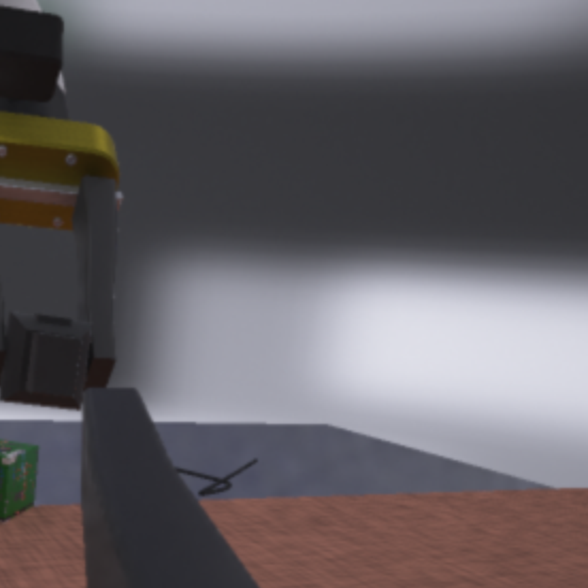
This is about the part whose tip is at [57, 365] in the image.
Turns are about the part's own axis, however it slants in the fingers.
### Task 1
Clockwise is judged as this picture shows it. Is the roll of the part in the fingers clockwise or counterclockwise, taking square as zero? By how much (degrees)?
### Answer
3 degrees clockwise
